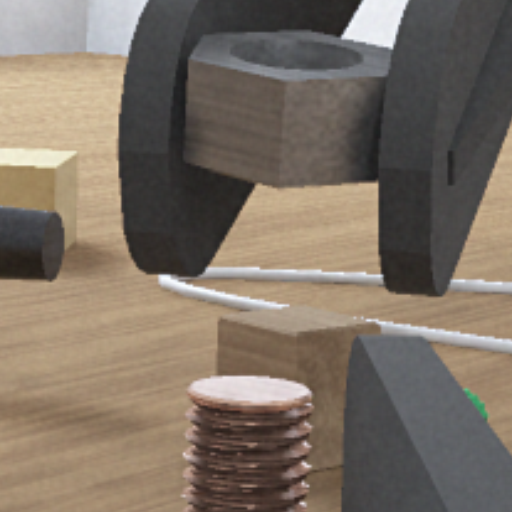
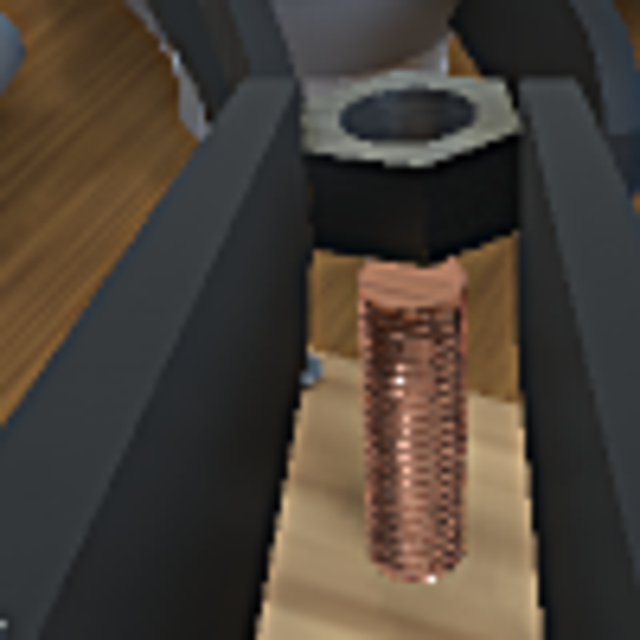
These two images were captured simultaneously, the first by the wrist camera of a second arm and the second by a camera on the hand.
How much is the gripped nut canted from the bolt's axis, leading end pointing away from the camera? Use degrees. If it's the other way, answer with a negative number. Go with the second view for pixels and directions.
-9

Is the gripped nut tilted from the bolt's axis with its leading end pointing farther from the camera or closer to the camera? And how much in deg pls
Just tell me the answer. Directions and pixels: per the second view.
closer, 9°

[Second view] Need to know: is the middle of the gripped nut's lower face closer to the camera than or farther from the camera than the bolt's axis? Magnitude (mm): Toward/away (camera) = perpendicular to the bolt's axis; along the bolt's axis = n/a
closer, 13.2 mm

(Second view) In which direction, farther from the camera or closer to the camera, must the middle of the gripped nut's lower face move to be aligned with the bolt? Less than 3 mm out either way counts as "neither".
farther

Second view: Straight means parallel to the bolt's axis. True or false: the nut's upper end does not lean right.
true

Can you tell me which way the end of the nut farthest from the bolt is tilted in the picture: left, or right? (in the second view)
Left

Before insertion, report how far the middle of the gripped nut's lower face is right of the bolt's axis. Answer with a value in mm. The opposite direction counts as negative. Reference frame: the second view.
0.3

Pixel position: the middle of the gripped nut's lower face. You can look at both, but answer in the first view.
(289, 159)

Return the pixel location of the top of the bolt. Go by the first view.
(249, 388)

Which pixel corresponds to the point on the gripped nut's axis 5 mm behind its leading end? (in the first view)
(293, 98)

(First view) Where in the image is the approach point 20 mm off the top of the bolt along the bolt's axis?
(261, 125)

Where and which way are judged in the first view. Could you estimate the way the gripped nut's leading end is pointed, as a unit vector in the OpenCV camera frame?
[-0.05, 0.92, 0.40]

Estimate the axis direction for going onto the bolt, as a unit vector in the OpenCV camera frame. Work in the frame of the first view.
[-0.04, 0.97, 0.25]

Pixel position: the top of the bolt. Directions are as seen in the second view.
(412, 277)

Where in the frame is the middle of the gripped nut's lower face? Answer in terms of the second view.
(414, 215)

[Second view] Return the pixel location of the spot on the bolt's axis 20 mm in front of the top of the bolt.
(409, 84)

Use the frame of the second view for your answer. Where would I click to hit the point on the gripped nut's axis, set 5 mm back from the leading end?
(410, 157)

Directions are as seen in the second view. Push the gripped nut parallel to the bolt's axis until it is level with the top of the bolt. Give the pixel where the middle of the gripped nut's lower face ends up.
(416, 374)

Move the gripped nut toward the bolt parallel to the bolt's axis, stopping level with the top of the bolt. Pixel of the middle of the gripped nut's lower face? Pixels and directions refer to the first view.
(279, 356)

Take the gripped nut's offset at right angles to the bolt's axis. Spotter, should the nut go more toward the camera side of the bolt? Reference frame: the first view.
Yes

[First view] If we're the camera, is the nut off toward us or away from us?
away from us
